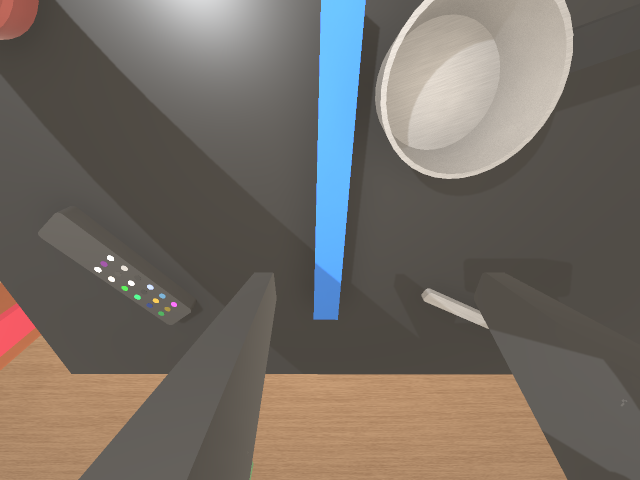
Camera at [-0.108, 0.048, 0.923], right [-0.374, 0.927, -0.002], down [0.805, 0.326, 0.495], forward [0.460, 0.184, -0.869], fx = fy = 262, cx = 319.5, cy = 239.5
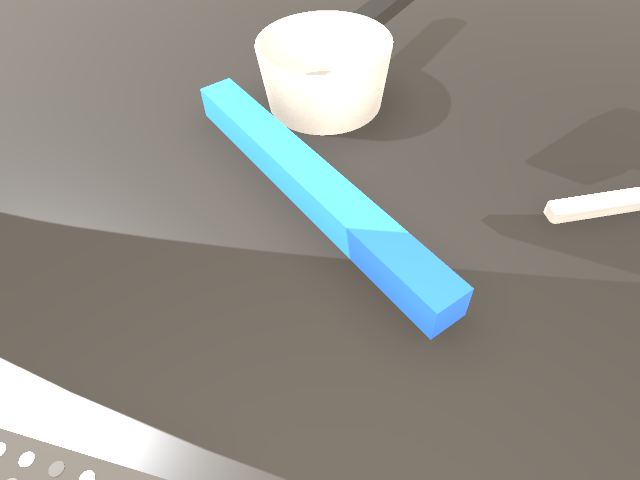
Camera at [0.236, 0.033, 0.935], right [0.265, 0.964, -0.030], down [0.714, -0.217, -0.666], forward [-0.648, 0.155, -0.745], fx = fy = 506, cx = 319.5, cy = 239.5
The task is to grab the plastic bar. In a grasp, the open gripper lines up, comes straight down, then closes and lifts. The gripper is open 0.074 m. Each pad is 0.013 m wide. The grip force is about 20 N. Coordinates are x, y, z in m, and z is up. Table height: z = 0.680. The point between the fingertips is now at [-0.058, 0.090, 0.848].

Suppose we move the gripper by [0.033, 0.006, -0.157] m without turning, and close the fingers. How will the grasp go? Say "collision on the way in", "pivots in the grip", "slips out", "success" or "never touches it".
success

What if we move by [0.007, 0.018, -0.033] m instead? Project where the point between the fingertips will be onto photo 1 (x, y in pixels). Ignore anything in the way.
[388, 262]

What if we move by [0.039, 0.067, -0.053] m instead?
[423, 306]
